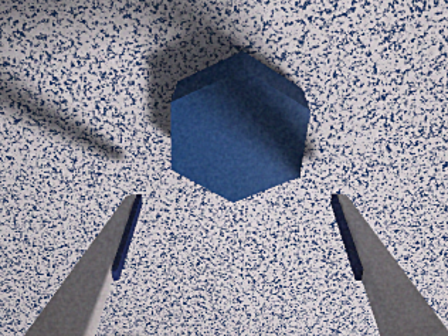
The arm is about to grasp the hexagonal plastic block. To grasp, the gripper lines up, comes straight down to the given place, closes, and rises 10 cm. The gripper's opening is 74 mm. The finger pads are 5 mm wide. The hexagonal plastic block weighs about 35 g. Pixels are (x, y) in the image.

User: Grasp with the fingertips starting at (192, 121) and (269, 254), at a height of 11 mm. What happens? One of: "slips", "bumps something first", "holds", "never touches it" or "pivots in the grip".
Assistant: bumps something first
